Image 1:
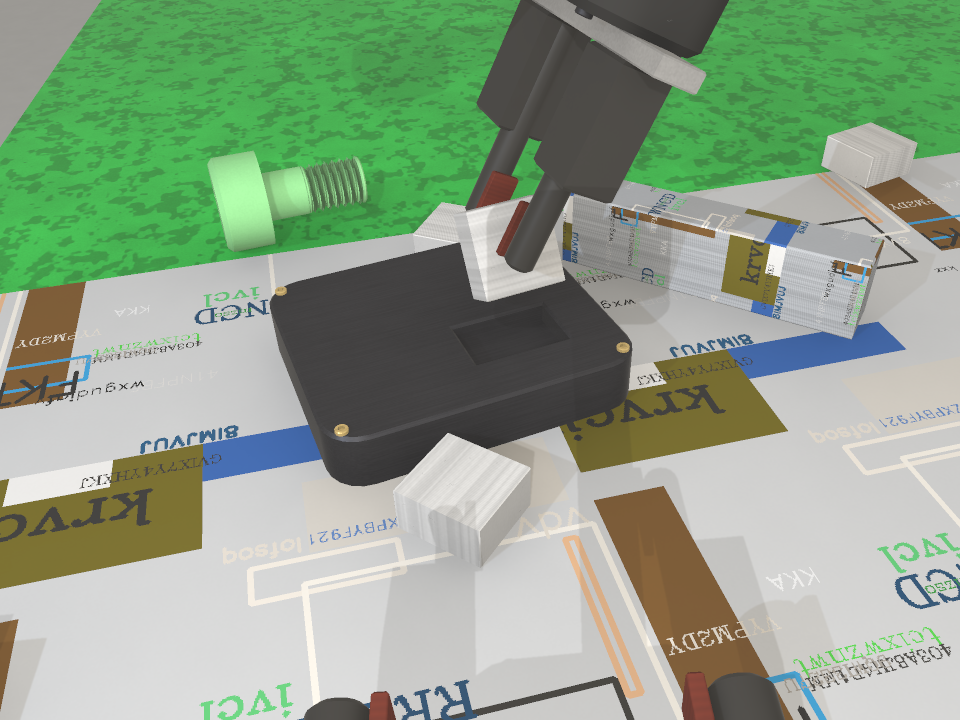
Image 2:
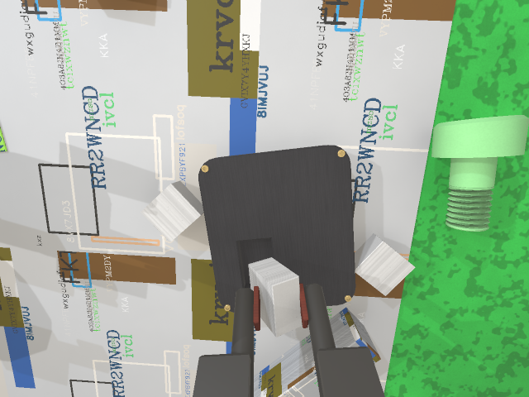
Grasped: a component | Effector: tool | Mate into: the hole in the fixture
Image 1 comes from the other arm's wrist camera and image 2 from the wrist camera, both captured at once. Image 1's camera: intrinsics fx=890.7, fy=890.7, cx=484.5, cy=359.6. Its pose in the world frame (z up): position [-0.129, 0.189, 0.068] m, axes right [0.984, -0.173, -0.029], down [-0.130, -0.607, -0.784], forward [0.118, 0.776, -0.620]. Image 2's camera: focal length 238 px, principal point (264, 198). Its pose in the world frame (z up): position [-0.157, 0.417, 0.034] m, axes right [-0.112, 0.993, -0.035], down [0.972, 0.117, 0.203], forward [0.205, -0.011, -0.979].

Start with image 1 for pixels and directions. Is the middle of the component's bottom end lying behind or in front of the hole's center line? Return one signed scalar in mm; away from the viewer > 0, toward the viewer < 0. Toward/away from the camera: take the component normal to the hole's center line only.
+4.6
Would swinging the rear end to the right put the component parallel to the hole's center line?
yes
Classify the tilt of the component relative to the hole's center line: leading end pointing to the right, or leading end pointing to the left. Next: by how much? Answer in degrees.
right, 12°
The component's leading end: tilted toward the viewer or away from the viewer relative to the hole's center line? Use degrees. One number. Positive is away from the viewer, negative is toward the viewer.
-26
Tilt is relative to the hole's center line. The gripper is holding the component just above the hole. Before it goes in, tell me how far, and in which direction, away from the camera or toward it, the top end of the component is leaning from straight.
26 degrees, away from the camera
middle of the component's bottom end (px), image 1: (519, 290)
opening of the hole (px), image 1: (510, 332)
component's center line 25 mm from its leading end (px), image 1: (501, 212)
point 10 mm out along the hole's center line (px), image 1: (510, 306)
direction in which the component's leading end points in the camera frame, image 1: [0.23, 0.95, 0.19]
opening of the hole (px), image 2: (257, 264)
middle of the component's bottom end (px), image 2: (262, 282)
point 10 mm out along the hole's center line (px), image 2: (256, 272)
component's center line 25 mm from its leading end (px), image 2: (284, 304)
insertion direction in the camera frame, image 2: [0.03, -0.20, 0.98]
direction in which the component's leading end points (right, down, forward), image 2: [-0.45, -0.11, 0.89]
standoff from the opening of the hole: 13.0 mm
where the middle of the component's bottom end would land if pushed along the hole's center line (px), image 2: (262, 270)
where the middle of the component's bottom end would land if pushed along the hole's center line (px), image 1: (519, 323)
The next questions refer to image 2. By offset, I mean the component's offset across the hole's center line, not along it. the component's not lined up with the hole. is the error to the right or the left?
to the right
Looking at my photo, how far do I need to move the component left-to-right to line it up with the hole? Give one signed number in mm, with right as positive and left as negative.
-4.0 mm
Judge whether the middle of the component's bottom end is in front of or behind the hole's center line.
behind
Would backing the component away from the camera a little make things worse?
Yes
